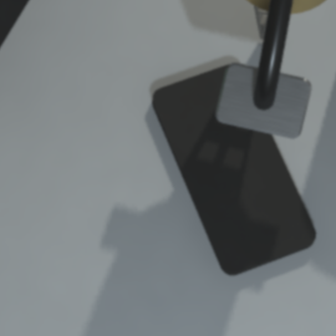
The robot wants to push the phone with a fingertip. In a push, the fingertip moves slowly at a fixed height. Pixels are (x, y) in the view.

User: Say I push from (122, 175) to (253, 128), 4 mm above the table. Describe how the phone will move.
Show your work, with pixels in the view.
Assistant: In the view, it goes mostly right.
The center of mass is at (231, 166).
The push's line passes above the center of mass.
Pushing right, above the center of mass, turns it clockwise.
Answer: It slides, and turns clockwise by about 40° (seen from above).
